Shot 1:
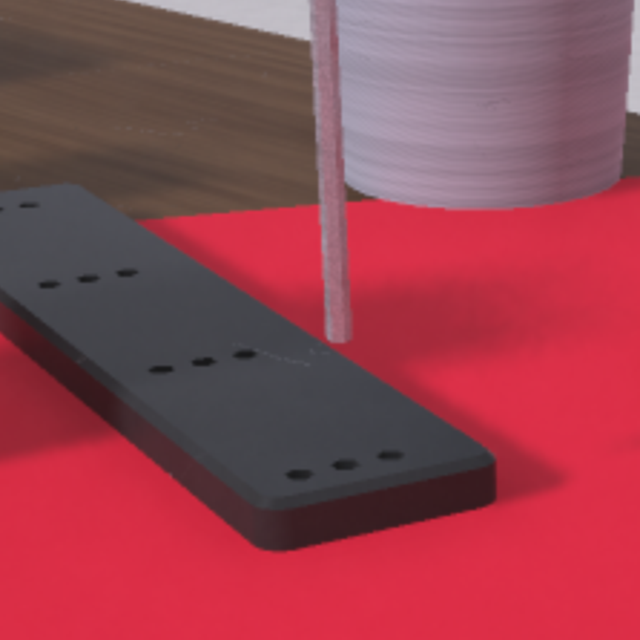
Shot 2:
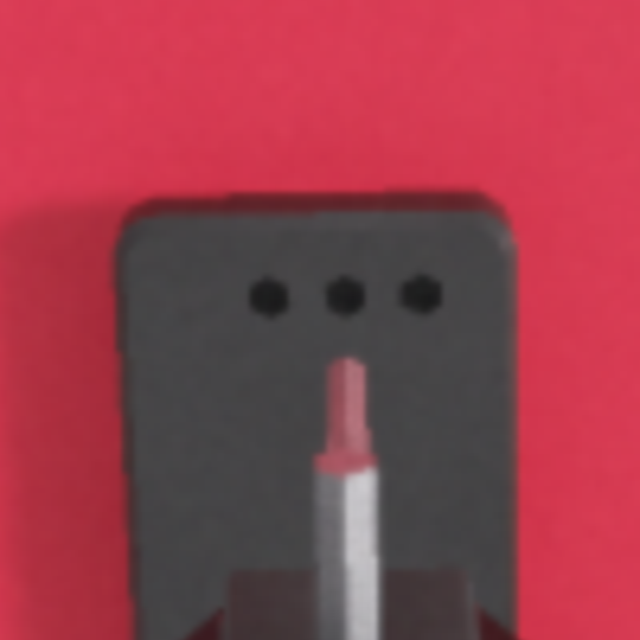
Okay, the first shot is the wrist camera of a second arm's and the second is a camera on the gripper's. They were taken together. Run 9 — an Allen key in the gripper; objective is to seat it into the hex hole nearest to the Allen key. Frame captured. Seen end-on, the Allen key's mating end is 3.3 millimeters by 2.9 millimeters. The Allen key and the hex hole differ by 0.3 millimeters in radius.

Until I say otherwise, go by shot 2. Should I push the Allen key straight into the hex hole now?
Yes. It's lined up and straight, so push it straight in.
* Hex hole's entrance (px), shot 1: [345, 464]
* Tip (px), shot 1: [339, 340]
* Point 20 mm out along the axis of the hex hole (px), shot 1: [338, 322]
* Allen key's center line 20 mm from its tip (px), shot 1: [332, 190]
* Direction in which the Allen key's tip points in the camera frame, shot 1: [-0.02, 0.90, 0.43]
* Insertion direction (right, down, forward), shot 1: [-0.02, 0.90, 0.43]
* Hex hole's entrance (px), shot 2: [345, 296]
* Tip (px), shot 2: [346, 374]
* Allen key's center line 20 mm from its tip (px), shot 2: [348, 483]
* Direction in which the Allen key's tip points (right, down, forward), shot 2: [0.06, -0.26, 0.96]
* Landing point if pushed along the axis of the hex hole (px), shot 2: [344, 297]
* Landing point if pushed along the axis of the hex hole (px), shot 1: [345, 464]
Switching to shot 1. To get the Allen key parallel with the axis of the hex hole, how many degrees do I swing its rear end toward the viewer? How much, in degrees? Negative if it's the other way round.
0
